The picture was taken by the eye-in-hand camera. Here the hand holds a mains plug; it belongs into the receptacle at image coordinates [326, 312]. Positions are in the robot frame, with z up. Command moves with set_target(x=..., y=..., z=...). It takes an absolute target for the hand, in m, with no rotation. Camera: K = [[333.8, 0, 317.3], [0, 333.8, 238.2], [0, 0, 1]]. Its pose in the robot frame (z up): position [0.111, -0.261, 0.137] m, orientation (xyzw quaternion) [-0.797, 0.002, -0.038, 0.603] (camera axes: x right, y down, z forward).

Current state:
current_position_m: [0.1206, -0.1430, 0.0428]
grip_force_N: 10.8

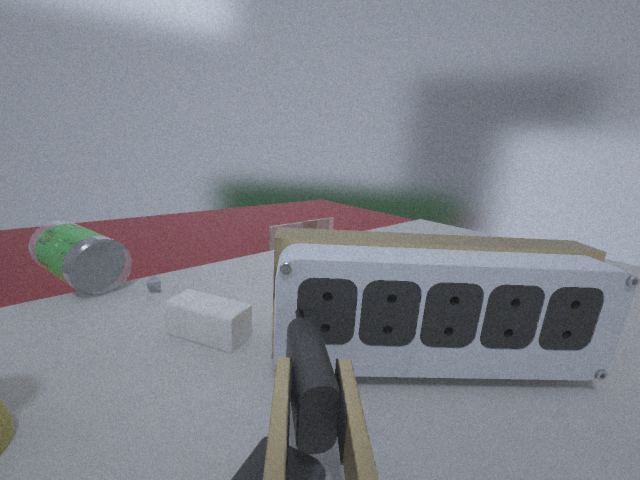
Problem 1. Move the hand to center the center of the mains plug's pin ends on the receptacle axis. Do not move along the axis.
set_target(x=0.1355, y=-0.1430, z=0.0511)
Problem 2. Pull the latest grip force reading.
10.8 N
